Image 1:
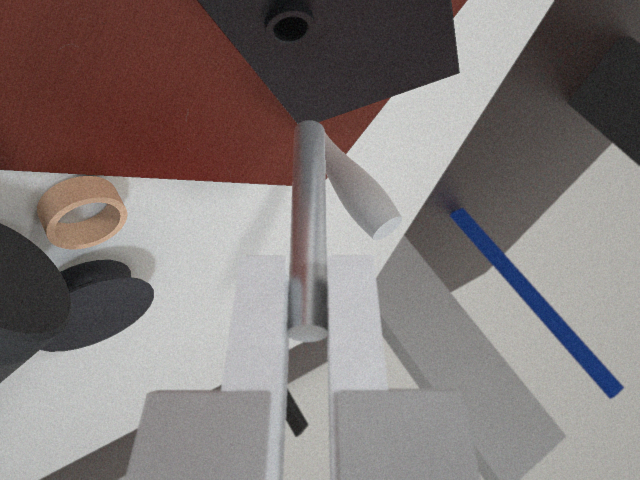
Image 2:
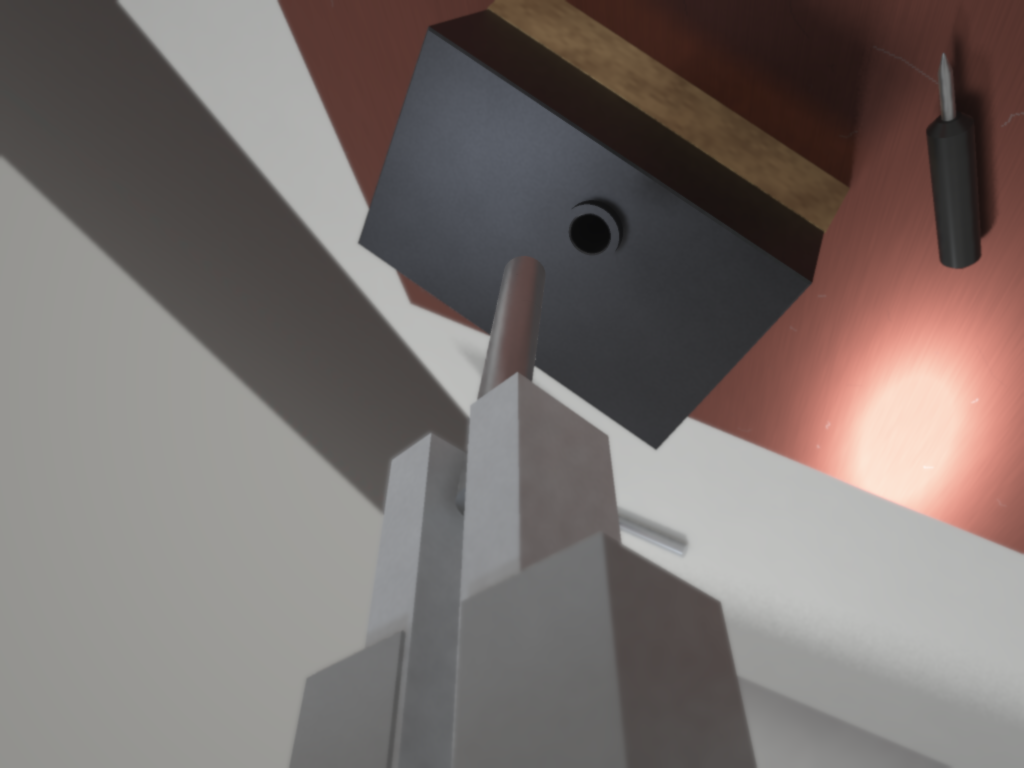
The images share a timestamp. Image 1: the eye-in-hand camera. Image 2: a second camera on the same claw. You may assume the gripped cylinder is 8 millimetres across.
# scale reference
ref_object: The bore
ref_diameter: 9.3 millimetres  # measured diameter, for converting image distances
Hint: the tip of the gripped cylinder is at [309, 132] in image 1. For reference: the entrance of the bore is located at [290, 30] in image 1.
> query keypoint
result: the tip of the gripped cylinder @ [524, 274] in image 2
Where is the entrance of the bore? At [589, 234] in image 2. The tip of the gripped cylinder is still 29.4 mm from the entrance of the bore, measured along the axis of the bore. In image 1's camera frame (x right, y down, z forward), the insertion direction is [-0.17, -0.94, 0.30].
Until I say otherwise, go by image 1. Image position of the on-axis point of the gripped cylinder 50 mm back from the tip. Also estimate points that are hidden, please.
[307, 303]

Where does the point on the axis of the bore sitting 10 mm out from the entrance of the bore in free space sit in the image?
[296, 60]

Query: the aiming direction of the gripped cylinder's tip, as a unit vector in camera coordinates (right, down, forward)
[-0.01, -0.82, 0.57]

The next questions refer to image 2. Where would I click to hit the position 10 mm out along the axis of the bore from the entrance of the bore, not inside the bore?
[573, 251]

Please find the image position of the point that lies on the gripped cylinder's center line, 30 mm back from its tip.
[507, 374]

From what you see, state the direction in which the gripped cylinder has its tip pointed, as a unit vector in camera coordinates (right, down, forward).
[0.10, -0.65, 0.76]

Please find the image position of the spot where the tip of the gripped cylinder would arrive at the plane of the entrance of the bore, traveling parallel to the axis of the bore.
[578, 220]

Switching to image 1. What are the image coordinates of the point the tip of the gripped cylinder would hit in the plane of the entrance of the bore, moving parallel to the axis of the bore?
[291, 40]

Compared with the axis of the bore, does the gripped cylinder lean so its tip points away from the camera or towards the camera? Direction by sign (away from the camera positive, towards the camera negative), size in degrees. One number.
18

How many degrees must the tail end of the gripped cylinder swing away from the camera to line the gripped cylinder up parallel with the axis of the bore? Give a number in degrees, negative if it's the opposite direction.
18

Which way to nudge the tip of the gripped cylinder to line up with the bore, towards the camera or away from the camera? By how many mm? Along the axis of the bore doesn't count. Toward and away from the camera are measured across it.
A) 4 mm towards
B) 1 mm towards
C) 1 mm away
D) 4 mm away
A
